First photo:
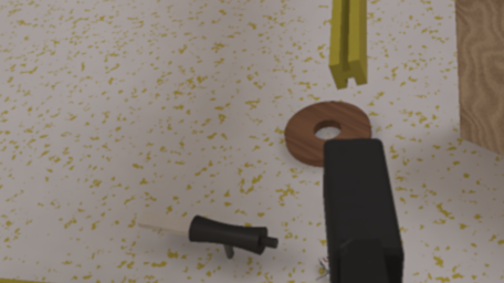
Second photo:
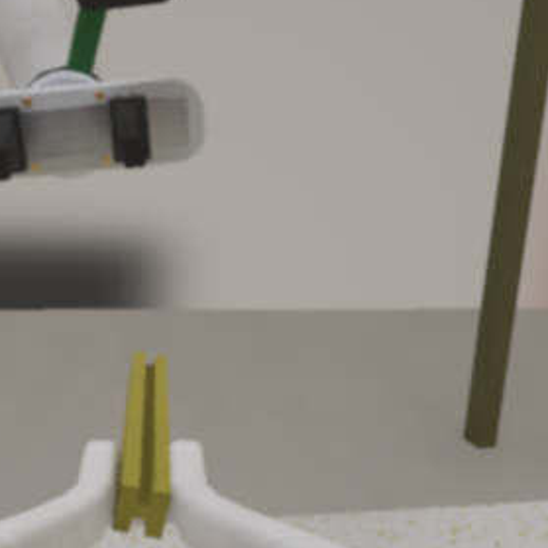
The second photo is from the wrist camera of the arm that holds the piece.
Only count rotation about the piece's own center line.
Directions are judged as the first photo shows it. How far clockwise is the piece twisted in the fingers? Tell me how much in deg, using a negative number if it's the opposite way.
-12
